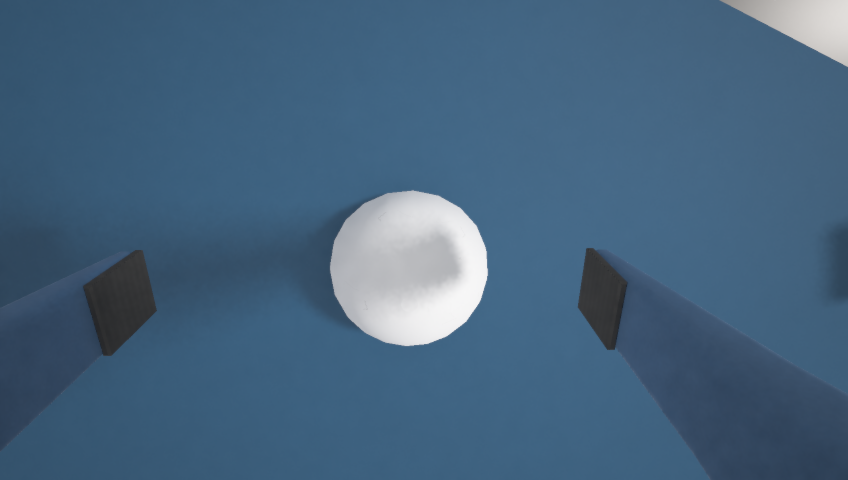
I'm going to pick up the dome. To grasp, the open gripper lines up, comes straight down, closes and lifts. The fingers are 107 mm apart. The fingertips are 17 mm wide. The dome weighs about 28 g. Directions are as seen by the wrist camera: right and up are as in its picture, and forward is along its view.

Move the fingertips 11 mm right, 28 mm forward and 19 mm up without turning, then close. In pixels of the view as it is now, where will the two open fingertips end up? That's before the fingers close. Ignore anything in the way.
(241, 211) and (586, 210)

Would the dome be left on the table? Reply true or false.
true
